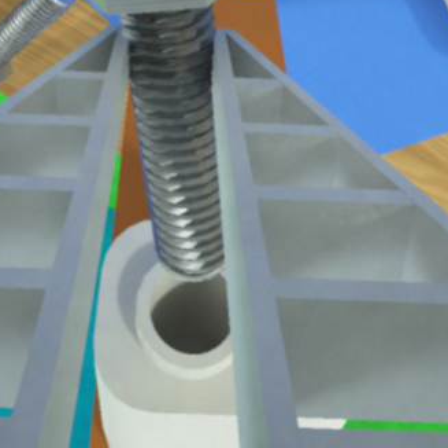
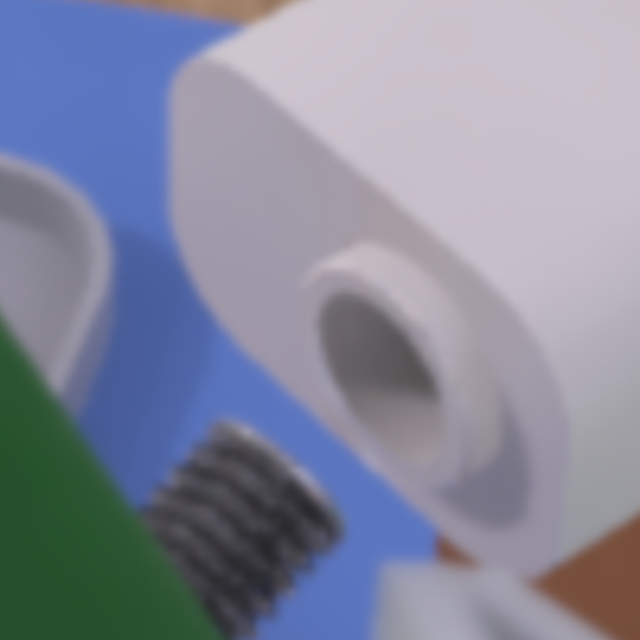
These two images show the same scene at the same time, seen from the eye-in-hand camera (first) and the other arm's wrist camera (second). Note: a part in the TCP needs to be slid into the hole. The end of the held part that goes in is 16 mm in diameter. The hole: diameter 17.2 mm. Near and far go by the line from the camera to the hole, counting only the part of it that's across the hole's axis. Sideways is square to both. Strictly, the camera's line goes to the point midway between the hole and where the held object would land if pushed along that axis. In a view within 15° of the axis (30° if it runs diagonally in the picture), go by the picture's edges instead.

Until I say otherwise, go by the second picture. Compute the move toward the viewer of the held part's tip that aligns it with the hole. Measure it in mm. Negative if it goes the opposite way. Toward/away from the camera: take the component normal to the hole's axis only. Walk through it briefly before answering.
The second picture: tip at (282,476), hole at (381,377)
The first picture: tip at (196,249), hole at (192,305)
Let g be the gap along the axis, d the offset away from the second picture's camera, and s the offset downward in the second picture
s ≈ 3.0 mm
In the second picture it looks 12.0 mm out along the axis: 0.89 g + 0.46 d = 12.0
In the first picture it looks 9.5 mm out along the axis: 0.38 g + 0.84 d + 0.4 s = 9.5
Solving: g = 10.9 mm, d = 4.9 mm
Answer: 4.9
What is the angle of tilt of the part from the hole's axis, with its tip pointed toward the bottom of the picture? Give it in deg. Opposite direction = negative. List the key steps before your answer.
Tip at (282,476)
10 mm back along its center line: (209,558)
If it were straight, that would be at (194,529)
The difference has a component of 32.5 px toward the bottom of the picture
At about 11.48 px/mm, that's 32.5 / 11.48 = 2.8 mm
Its back end leans asin(2.8 / 10) = 16° that way, so its tip points toward the top of the picture
Answer: -16
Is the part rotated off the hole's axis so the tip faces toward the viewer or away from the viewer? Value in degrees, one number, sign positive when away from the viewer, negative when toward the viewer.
-10
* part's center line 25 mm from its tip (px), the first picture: (183,143)
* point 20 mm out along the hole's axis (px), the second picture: (204,483)
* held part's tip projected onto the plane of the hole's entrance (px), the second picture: (377,419)
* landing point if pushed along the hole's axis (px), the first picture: (193,275)
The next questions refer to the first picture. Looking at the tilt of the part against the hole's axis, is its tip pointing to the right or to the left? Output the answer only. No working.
right
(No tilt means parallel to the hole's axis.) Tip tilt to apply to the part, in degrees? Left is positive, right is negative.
+10°
